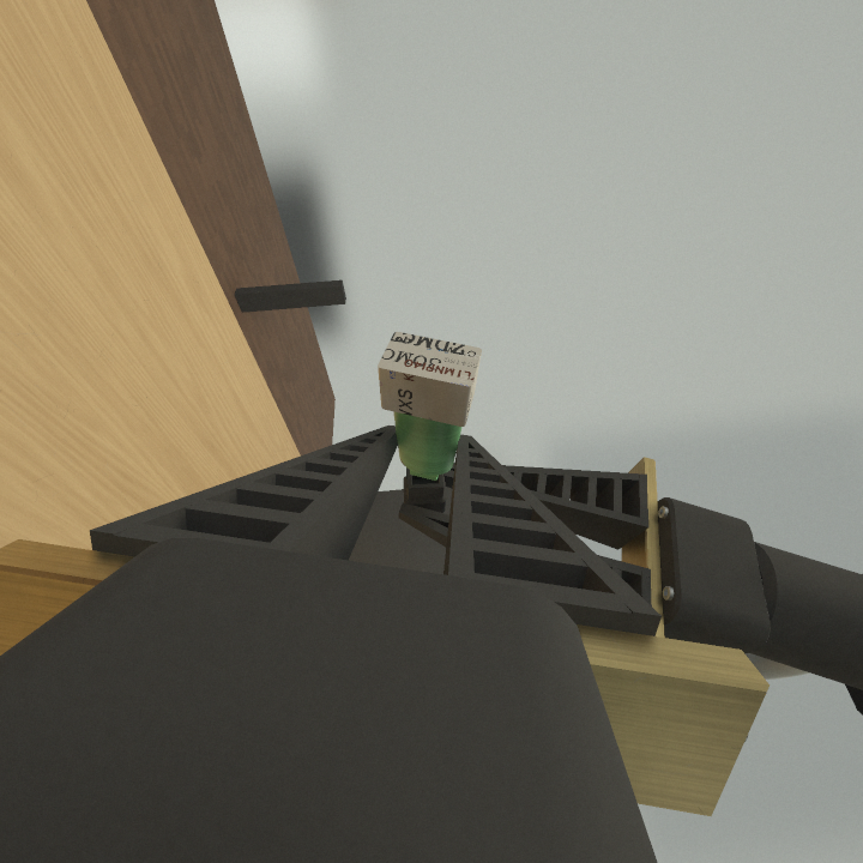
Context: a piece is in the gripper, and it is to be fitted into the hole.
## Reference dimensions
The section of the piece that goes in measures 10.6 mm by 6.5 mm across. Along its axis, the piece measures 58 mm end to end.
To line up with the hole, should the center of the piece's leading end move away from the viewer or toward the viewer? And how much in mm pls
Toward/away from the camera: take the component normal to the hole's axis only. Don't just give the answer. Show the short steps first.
Tip at (425, 471), hole at (425, 476)
Gap along the axis ≈ 8.7 mm
Pushed straight in, it lands at (425, 481)
Its miss has a component of 5.7 px toward the viewer
Scale that way ≈ 2.16 px/mm
Offset = 5.7 / 2.16 = 2.6 mm
Final answer: Away, 2.6 mm

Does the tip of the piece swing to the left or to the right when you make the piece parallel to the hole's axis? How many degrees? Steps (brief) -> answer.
Tip at (425, 471)
50 mm back along its center line: (430, 378)
If it were straight, that would be at (428, 384)
The difference has a component of 0.9 px to the right
At about 3.42 px/mm, that's 0.9 / 3.42 = 0.3 mm
Its tail end leans asin(0.3 / 50) = 0° that way
Final answer: 0°

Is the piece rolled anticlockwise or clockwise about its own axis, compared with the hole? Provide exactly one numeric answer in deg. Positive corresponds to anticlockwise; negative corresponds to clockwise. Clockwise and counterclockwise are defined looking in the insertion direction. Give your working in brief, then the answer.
Across its tip, its midline runs from (413, 468) to (438, 474)
Matched to the hole, that would run from (412, 471) to (438, 470)
So it's rolled about 19° clockwise
Final answer: -19

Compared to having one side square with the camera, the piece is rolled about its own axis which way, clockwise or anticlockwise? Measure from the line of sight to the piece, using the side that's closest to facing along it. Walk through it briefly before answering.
Across its tip, its midline runs from (413, 468) to (438, 474)
Square to the camera, that would run from (412, 470) to (438, 471)
So it's rolled about 13° clockwise
Final answer: Clockwise
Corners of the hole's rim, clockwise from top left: (411, 469), (437, 468), (439, 483), (411, 484)
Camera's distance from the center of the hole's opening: 17.0 cm
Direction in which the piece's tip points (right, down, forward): [-0.04, 0.62, 0.78]
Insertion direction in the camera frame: [-0.03, 0.58, 0.81]
